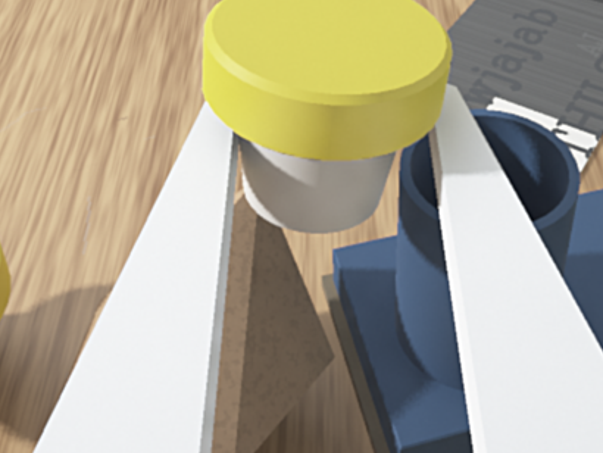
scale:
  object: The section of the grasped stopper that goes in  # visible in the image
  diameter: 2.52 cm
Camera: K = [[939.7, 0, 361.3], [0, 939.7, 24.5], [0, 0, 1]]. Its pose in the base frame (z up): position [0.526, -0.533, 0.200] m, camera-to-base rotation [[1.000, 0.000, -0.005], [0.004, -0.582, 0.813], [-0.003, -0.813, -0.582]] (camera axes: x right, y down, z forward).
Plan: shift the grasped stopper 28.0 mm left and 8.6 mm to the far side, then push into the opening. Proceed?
No. That move goes the wrong way. Swing the grasped stopper's top 6.0° left and 6.6° to the near side, pivoting on its leading end. Shift the grasped stopper 28.0 mm right and 8.6 mm to the far side. Then guide it straight in.
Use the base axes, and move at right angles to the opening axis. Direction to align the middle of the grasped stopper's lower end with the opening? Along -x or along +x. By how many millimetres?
28.5 mm +x
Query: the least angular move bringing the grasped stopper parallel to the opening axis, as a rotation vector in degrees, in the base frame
[6, -6, 0]
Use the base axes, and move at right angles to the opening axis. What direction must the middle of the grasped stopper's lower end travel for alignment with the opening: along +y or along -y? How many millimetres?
7.1 mm +y
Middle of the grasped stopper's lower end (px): (313, 186)
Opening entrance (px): (489, 167)
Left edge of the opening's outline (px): (409, 164)
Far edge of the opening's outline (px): (485, 115)
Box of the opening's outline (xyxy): [410, 115, 569, 227]
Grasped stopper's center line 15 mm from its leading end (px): (321, 107)
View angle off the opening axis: 46.2°
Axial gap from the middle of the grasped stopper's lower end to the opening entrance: 2.8 mm
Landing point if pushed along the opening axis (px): (313, 199)
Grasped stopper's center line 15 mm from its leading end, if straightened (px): (309, 113)
